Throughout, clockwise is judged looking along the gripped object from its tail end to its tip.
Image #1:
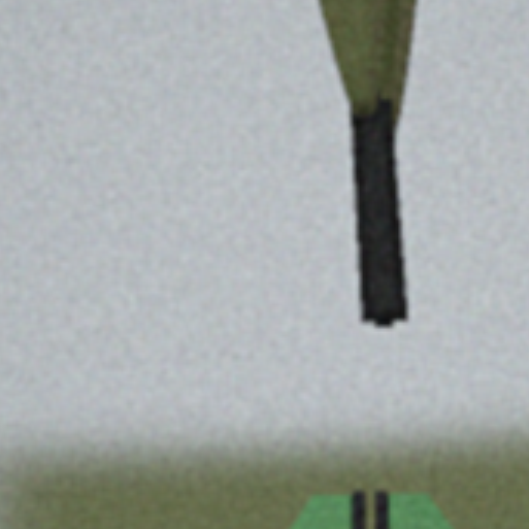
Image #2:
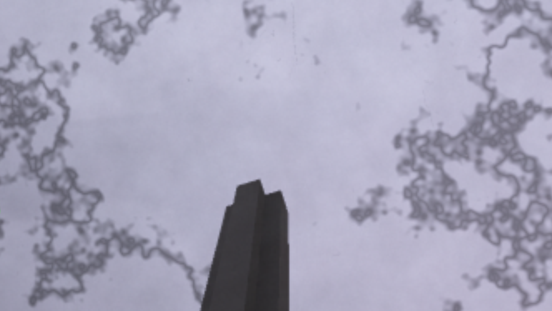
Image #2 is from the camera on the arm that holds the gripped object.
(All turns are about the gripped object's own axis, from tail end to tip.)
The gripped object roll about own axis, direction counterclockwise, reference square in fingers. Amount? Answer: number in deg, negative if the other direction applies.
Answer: 19
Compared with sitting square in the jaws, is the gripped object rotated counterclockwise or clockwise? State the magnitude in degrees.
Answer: counterclockwise, 19 deg
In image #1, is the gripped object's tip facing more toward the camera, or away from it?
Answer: toward
